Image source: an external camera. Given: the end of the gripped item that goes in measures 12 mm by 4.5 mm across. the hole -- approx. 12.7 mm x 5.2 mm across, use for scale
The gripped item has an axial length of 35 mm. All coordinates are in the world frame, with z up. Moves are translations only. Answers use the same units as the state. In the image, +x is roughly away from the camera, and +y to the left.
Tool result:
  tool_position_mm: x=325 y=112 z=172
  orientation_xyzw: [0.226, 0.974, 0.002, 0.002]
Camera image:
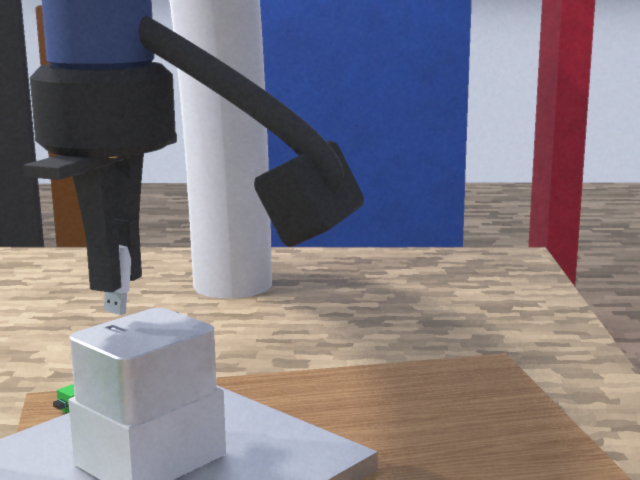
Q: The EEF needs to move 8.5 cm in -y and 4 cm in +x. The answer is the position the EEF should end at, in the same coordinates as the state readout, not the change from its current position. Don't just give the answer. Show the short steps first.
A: Now at x=325 y=112 z=172
Move by x=40 y=-85 z=0
x: 325 + 40 = 365
y: 112 - 85 = 27
z: 172 + 0 = 172
So: x=365 y=27 z=172
